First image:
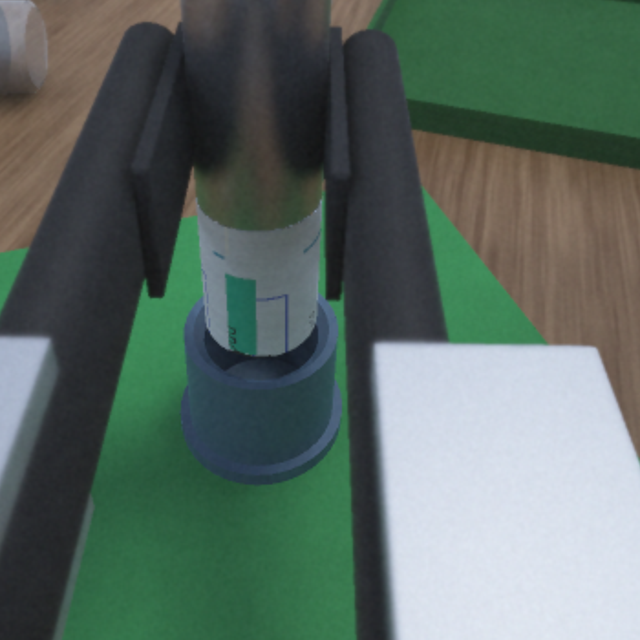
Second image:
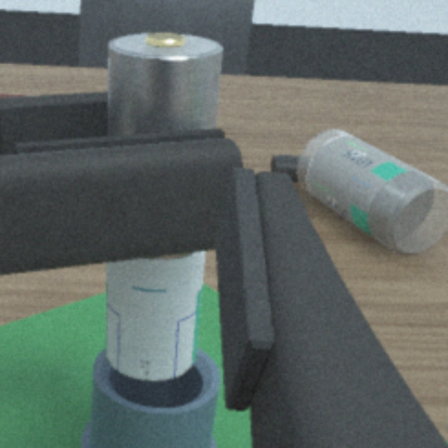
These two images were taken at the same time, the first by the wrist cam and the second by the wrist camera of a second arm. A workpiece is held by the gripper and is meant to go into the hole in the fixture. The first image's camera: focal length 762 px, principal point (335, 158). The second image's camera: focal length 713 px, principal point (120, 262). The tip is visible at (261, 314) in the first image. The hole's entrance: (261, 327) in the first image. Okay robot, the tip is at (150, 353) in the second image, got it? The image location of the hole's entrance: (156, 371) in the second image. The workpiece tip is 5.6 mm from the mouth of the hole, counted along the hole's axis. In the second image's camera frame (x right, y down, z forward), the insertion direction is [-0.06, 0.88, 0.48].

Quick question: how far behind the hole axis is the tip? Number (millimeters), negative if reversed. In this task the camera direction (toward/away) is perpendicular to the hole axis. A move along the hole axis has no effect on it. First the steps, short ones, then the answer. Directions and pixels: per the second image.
The second image: tip at (150, 353), hole at (156, 371)
The first image: tip at (261, 314), hole at (261, 327)
Let g be the gap along the axis, d the offset away from the second image's camera, and s the offset to the right in the second image
s ≈ -1.8 mm
In the second image it looks 4.0 mm out along the axis: 0.8 g + 0.6 d = 4.0
In the first image it looks 0.0 mm across the axis (right is positive): -0.91 d + 0.42 s = 0.0
Solving: g = 5.6 mm, d = -0.8 mm
=> -0.8
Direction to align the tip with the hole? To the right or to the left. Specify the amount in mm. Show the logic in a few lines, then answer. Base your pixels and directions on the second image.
Tip at (150, 353), hole at (156, 371)
Gap along the axis ≈ 5.6 mm
Pushed straight in, it lands at (148, 372)
Its miss has a component of 7.6 px to the left
Scale that way ≈ 4.26 px/mm
Offset = 7.6 / 4.26 = 1.8 mm
=> 1.8 mm right
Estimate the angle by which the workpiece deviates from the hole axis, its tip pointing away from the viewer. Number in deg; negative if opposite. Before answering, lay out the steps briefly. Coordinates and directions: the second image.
Tip at (150, 353)
50 mm back along its center line: (160, 147)
If it were straight, that would be at (170, 147)
The difference has a component of 0.8 px toward the viewer
At about 1.66 px/mm, that's 0.8 / 1.66 = 0.5 mm
Its top leans asin(0.5 / 50) = 1° that way, so its tip points away from the viewer
=> +1
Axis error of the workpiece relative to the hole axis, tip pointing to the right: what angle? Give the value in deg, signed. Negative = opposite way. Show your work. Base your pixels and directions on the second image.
Tip at (150, 353)
50 mm back along its center line: (160, 147)
If it were straight, that would be at (170, 147)
The difference has a component of 9.9 px to the left
At about 5.08 px/mm, that's 9.9 / 5.08 = 1.9 mm
Its top leans asin(1.9 / 50) = 2° that way, so its tip points to the right
=> +2
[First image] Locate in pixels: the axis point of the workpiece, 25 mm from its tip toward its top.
(260, 213)
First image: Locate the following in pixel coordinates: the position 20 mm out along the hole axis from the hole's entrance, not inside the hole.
(261, 249)
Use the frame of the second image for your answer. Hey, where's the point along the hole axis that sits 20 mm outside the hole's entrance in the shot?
(164, 299)
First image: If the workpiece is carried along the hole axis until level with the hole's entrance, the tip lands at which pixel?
(261, 335)
